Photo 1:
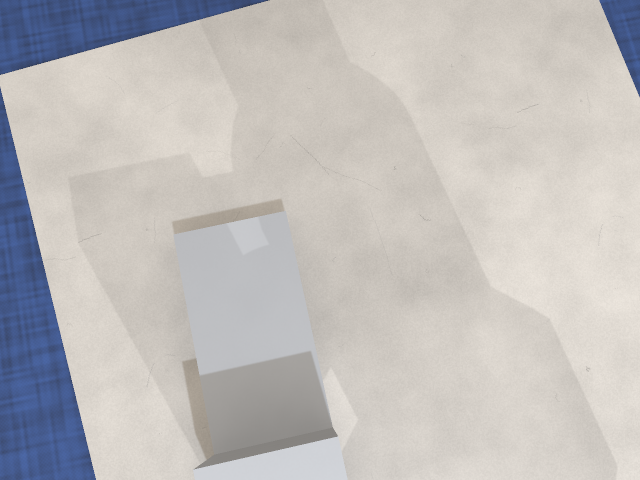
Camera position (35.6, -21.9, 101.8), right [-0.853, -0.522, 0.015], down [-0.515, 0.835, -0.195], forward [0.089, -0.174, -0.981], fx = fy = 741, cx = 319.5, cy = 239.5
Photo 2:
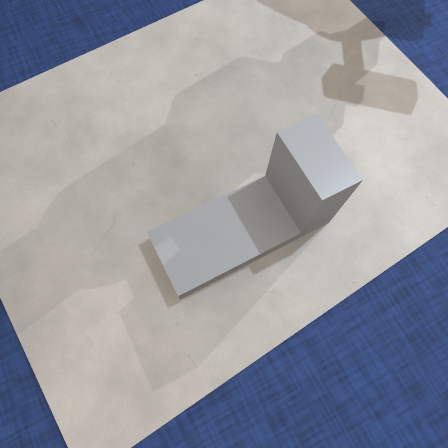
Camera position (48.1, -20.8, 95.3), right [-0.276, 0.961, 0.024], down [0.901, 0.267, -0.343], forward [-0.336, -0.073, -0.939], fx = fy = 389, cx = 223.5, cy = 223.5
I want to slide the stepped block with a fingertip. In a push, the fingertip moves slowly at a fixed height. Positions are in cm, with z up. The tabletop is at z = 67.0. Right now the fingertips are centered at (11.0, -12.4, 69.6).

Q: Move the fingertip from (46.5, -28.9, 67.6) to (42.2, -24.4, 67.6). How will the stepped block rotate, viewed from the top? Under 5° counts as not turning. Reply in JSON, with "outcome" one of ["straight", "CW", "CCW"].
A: {"outcome": "straight"}
